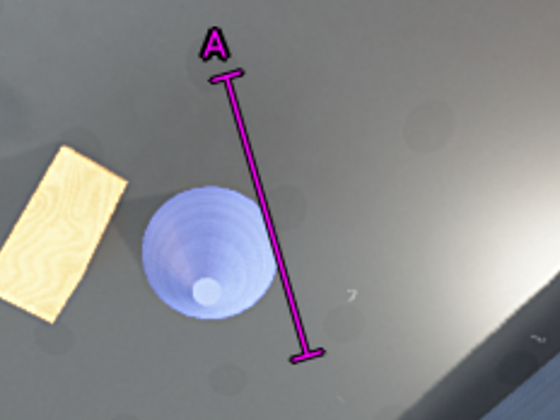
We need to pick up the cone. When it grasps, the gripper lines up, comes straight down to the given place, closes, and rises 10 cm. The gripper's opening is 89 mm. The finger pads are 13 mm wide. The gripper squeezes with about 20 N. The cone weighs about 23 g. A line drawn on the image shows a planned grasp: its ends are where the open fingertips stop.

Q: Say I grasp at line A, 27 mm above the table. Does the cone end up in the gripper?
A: No.
